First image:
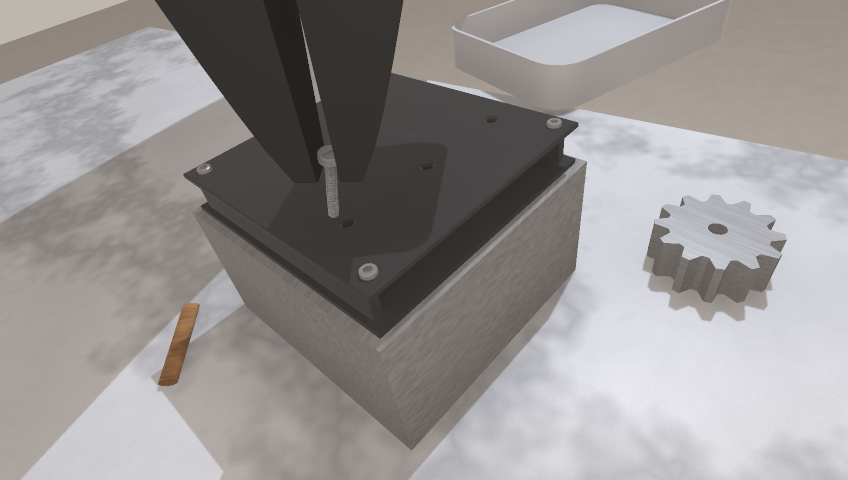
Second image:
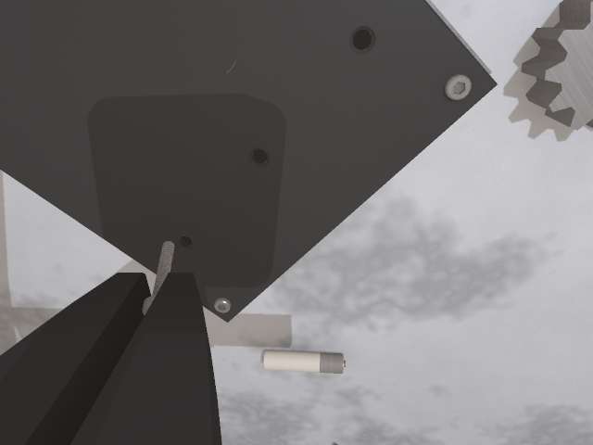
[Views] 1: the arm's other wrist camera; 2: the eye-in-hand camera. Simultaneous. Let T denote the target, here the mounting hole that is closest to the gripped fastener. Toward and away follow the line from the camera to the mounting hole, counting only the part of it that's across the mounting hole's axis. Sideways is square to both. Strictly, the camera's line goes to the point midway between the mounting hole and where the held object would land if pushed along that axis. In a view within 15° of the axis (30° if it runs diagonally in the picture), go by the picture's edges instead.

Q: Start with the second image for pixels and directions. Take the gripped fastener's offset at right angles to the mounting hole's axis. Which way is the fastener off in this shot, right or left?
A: It's off to the left.

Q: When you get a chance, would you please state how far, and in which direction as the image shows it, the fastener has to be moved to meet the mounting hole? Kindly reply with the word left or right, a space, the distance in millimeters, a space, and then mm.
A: right 3.0 mm

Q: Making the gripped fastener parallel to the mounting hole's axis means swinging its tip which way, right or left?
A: right

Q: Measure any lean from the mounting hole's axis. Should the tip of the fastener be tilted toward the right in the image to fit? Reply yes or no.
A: yes
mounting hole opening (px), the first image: [347, 221]
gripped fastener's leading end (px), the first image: [333, 214]
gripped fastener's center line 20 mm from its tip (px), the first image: [329, 157]
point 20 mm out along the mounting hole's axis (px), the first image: [327, 158]
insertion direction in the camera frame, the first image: [0.13, 0.73, 0.67]
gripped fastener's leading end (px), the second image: [168, 245]
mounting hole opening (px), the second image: [184, 242]
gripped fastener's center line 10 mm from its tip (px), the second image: [163, 273]
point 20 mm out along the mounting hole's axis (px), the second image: [152, 292]
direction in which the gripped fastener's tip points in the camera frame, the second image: [-0.14, -0.62, 0.78]
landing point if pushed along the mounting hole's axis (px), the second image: [172, 240]
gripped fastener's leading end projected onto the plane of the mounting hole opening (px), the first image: [335, 221]

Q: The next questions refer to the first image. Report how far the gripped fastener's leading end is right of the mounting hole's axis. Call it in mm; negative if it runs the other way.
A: -2.8
